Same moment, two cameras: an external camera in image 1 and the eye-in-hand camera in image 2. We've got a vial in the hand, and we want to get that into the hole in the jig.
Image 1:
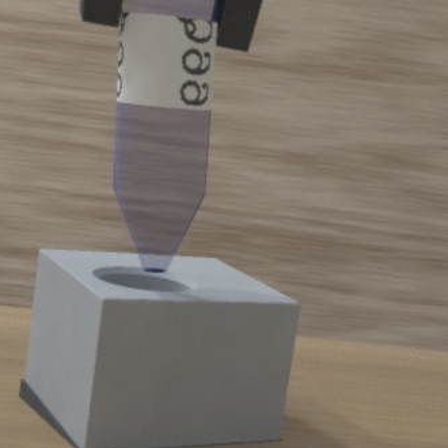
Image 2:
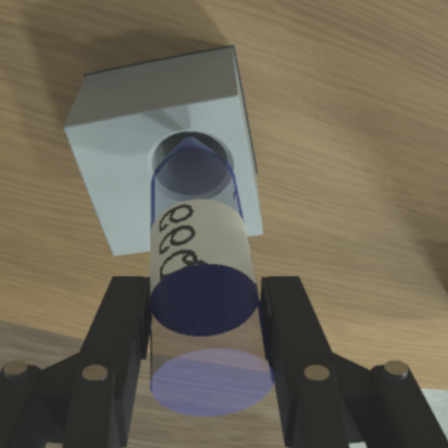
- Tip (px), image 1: (154, 270)
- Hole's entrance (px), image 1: (145, 278)
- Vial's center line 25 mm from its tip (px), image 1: (159, 187)
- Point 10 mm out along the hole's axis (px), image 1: (150, 247)
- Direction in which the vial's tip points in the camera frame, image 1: [-0.10, 0.98, 0.19]
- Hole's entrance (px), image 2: (190, 167)
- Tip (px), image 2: (189, 145)
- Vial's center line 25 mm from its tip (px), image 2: (193, 187)
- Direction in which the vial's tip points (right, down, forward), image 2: [-0.07, -0.56, 0.83]
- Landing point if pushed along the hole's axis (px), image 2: (190, 137)
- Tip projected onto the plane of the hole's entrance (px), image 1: (152, 288)
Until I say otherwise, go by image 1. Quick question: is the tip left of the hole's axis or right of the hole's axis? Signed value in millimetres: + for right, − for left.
2
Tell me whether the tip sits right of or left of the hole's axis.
Right
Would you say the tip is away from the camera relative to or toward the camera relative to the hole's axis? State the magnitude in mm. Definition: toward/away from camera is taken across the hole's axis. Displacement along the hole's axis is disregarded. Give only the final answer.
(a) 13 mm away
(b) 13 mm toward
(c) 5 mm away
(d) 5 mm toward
b
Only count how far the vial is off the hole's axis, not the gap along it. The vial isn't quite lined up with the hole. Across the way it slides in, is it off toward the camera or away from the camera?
toward
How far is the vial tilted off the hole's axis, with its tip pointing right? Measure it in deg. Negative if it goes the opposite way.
4
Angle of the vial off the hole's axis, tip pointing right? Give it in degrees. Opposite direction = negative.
4
